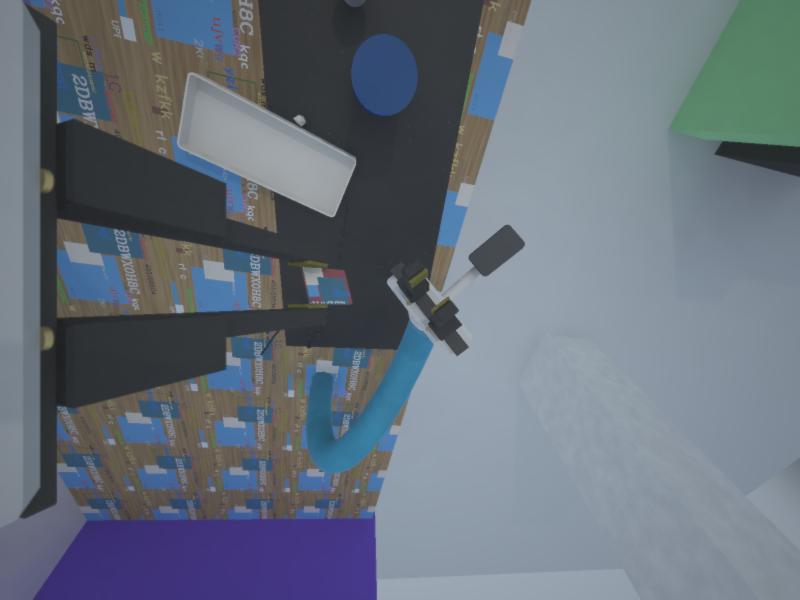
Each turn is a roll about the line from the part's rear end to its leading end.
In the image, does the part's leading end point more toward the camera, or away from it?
away
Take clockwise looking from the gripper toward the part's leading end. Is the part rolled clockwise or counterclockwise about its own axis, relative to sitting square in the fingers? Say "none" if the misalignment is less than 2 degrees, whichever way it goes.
counterclockwise
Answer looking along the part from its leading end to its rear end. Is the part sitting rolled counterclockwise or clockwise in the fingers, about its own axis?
clockwise
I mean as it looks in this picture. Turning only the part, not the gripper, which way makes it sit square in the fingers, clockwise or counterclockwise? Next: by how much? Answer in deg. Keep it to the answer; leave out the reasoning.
clockwise, 21 degrees
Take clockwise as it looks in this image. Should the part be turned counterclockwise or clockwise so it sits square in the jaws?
clockwise
